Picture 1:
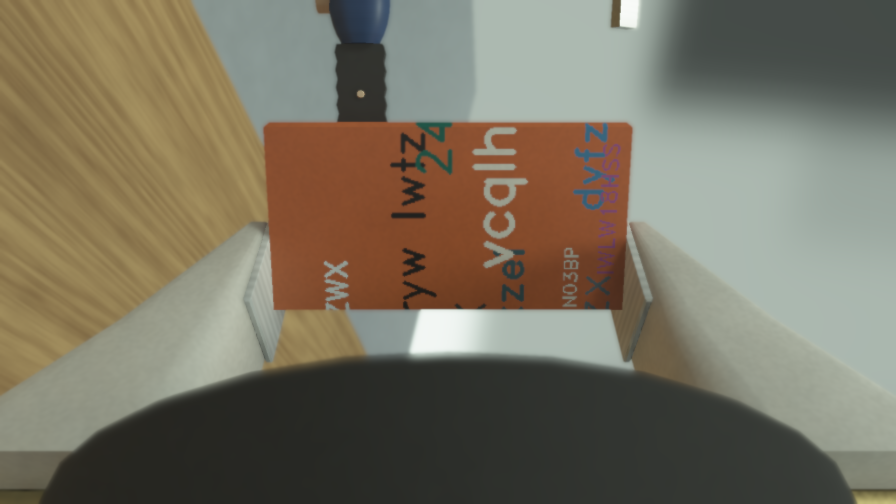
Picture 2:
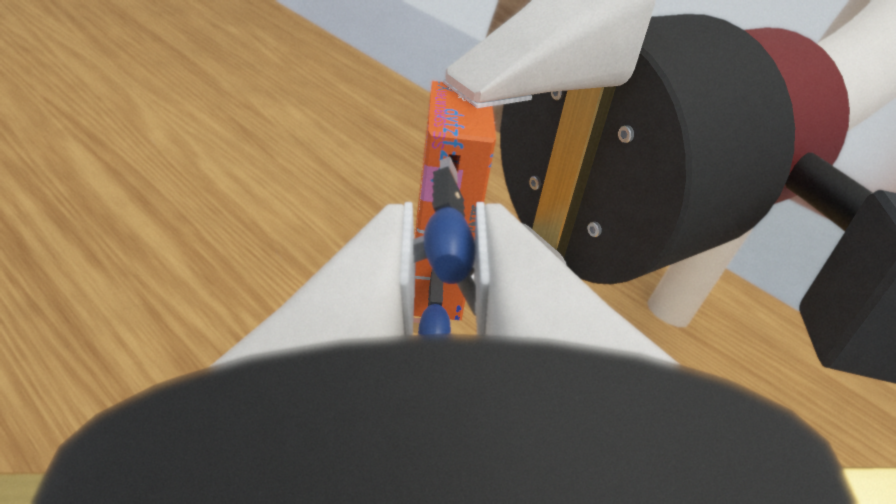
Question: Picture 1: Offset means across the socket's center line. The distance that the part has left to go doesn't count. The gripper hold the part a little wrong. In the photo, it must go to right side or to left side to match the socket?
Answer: Left side

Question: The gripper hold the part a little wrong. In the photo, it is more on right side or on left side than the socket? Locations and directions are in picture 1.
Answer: Right side

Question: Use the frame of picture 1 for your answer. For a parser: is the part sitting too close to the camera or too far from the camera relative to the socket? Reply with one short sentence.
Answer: It is too far from the camera.
